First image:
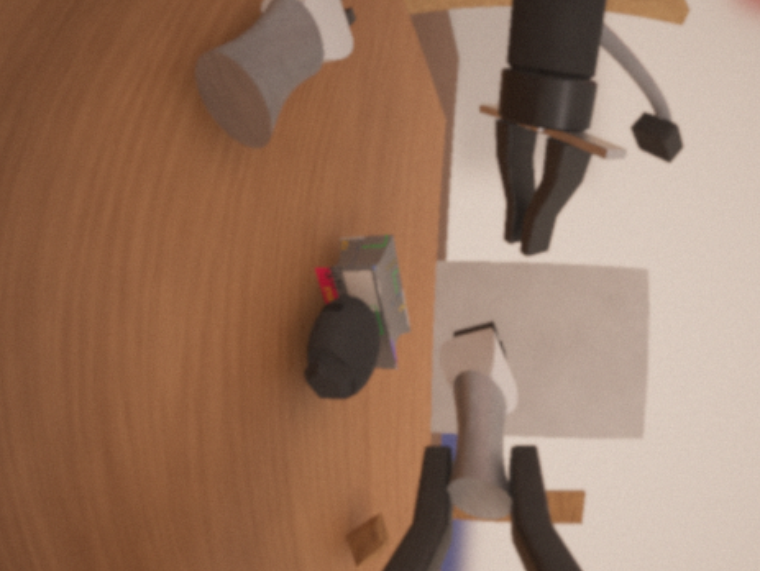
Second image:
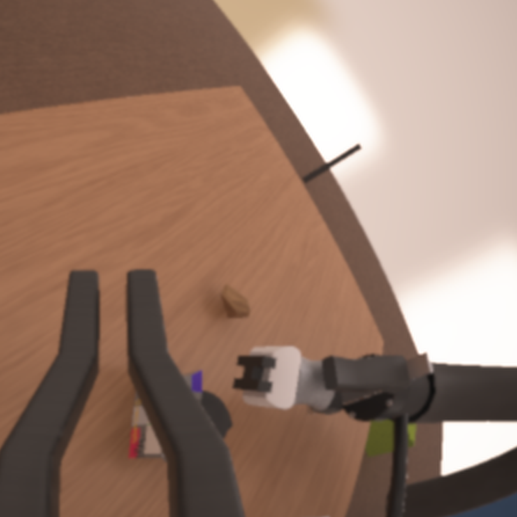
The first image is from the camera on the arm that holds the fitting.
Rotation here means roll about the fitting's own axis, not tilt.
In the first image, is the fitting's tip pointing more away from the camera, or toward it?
Away
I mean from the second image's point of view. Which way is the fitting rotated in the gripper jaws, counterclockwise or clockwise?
Clockwise
